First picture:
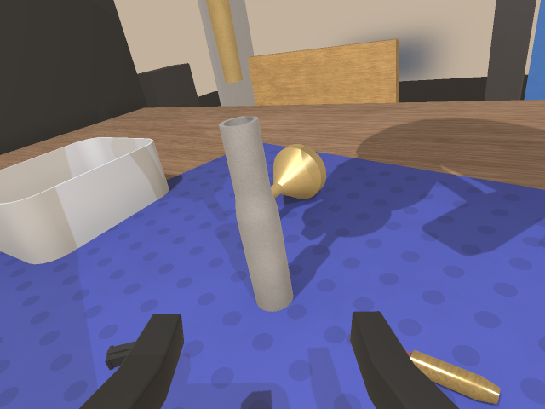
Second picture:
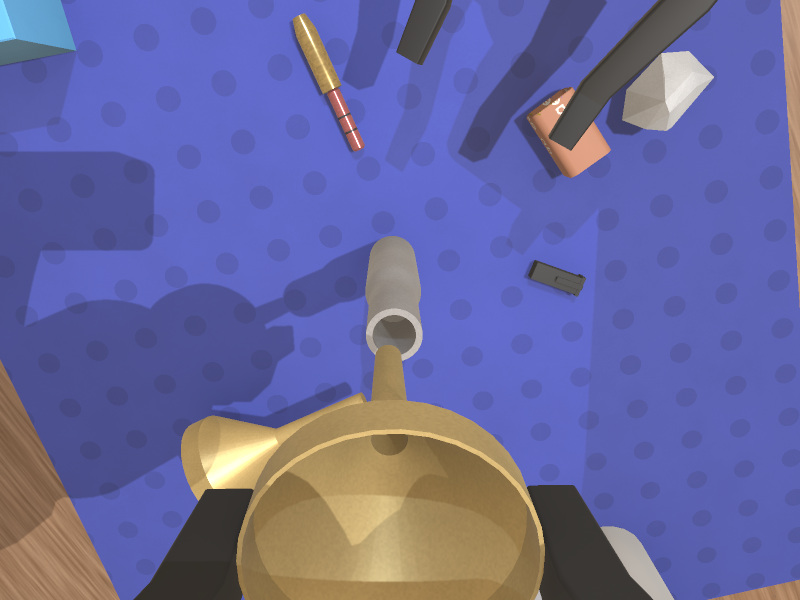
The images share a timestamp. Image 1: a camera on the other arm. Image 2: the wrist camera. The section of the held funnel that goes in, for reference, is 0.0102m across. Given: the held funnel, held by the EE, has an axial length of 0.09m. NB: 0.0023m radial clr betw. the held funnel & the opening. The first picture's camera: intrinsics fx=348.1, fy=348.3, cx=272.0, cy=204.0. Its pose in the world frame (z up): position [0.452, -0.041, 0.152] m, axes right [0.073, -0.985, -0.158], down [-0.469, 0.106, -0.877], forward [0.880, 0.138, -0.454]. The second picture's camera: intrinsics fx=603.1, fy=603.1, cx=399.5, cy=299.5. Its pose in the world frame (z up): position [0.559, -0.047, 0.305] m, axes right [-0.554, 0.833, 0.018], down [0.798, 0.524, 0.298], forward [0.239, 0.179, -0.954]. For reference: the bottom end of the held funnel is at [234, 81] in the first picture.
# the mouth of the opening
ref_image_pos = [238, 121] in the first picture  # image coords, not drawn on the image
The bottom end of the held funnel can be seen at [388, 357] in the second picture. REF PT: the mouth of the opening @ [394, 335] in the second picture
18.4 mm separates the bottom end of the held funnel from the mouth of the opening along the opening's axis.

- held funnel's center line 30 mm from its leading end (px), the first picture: [219, 7]
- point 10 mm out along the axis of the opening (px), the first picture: [234, 100]
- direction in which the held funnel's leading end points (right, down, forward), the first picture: [0.16, 0.87, 0.46]
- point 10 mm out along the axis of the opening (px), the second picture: [394, 346]
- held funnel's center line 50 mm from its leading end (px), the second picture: [389, 440]
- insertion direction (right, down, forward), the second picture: [-0.02, -0.30, 0.95]
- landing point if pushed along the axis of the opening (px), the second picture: [388, 336]
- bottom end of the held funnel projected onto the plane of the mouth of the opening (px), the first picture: [242, 120]
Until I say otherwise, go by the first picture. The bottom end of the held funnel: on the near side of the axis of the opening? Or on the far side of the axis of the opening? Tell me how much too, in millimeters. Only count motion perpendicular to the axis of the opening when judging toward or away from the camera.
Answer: far side, 0.9 mm
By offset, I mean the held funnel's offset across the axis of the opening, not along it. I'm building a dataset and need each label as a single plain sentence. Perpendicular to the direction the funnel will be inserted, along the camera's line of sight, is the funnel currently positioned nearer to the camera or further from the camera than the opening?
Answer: It is positioned further from the camera.
